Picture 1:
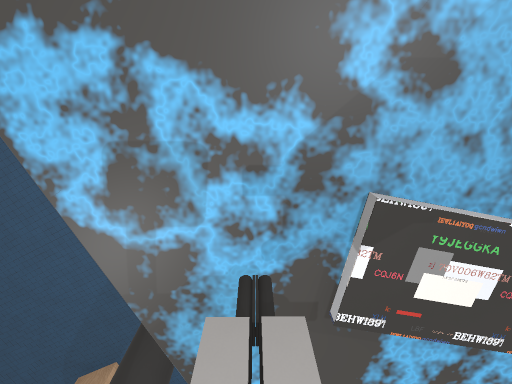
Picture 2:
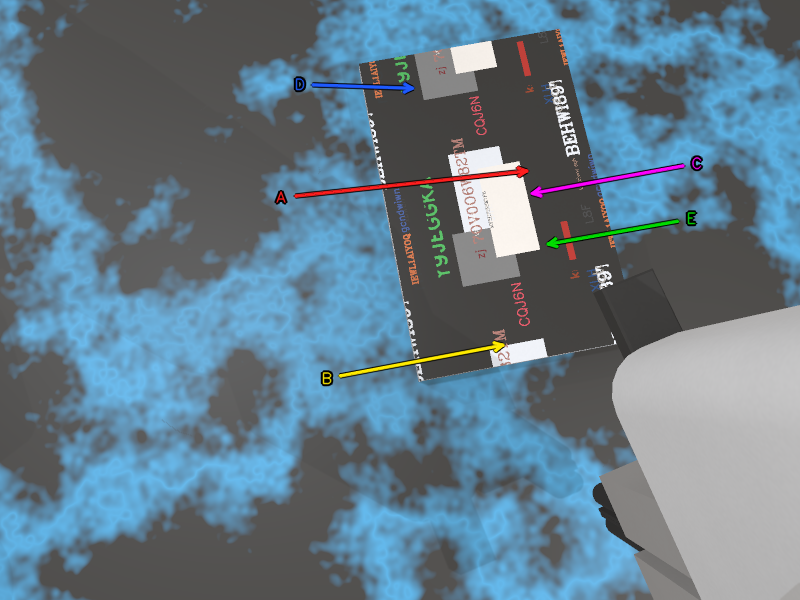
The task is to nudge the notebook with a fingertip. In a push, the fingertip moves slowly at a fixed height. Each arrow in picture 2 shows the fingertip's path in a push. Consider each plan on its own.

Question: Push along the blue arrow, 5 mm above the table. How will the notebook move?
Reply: It slides, and turns clockwise by about 15° (seen from above).

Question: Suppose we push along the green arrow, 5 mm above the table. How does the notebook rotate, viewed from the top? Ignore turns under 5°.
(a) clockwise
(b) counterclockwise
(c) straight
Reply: a

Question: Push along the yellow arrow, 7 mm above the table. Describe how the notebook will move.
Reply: It slides, and turns counterclockwise by about 20° (seen from above).
